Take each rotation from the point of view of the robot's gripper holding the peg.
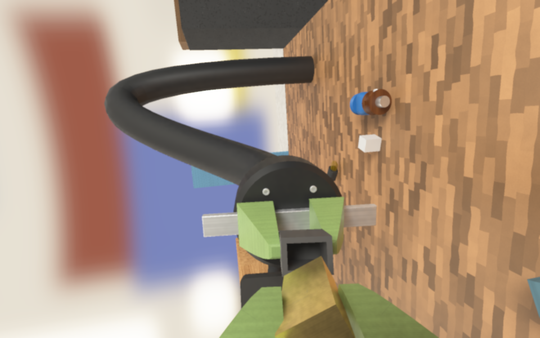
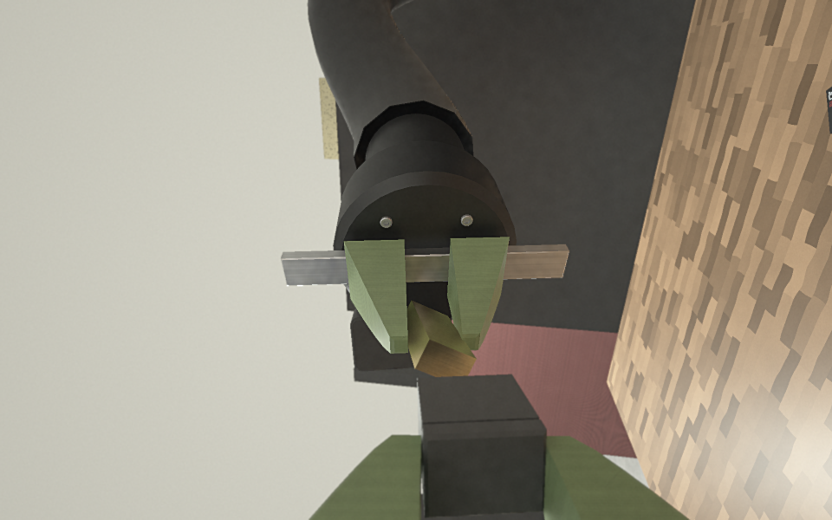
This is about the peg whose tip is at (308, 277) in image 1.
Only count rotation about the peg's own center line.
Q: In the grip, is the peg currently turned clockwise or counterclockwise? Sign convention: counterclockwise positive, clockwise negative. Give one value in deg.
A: 27.0
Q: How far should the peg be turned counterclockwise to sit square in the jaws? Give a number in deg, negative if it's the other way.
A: -27.0
